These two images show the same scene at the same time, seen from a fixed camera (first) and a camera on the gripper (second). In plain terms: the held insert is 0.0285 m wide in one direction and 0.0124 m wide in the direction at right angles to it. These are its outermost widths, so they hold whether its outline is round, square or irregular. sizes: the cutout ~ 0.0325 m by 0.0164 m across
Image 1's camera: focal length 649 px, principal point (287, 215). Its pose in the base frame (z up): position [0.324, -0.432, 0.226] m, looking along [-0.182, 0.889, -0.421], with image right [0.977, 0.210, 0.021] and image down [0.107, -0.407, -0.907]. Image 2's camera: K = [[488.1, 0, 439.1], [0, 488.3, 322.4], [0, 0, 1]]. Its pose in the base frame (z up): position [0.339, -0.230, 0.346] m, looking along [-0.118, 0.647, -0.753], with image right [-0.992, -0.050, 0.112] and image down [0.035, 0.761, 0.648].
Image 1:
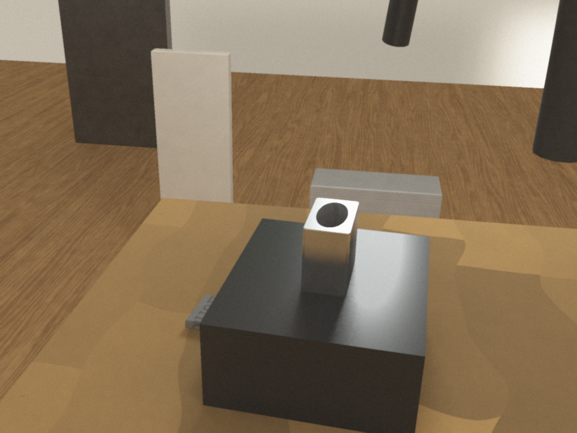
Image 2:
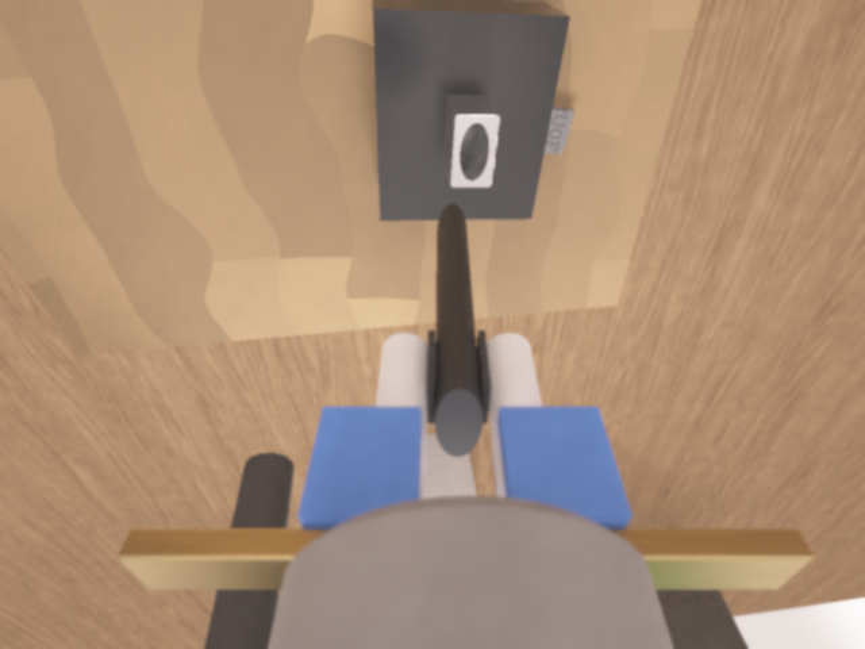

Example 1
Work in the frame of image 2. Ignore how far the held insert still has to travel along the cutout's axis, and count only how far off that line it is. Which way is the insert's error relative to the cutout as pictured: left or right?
Left
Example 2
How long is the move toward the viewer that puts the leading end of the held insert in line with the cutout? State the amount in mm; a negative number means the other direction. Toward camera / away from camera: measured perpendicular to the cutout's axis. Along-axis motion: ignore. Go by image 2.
-10
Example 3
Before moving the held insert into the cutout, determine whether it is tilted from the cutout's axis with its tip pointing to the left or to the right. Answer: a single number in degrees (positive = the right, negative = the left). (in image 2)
6
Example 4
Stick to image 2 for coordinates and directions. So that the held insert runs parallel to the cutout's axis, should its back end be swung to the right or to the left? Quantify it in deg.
Right, 6°
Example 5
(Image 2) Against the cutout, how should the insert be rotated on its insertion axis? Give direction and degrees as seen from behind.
Clockwise 3°
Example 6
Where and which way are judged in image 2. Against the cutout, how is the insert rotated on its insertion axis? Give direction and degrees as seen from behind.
Anticlockwise 3°
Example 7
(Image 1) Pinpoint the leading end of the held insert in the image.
(395, 41)
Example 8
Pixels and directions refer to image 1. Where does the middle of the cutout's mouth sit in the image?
(332, 214)
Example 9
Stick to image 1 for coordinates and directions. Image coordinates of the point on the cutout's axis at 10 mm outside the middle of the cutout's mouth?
(333, 196)
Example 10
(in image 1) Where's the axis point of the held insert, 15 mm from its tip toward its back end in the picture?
(402, 7)
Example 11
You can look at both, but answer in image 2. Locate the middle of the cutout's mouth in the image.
(474, 153)
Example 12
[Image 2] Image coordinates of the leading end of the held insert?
(451, 235)
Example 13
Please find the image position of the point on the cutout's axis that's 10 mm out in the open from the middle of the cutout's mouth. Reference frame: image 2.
(477, 160)
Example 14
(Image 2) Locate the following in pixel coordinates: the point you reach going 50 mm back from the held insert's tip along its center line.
(454, 315)
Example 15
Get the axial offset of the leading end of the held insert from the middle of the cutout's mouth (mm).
90 mm
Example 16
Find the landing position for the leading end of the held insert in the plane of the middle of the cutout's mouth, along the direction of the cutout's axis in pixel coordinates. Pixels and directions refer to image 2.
(430, 150)
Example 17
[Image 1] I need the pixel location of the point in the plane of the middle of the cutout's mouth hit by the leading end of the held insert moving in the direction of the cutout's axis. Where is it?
(379, 220)
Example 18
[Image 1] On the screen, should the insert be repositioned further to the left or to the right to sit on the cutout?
It should be repositioned further to the left.
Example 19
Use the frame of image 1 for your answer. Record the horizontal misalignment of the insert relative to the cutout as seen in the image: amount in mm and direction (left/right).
24 mm right
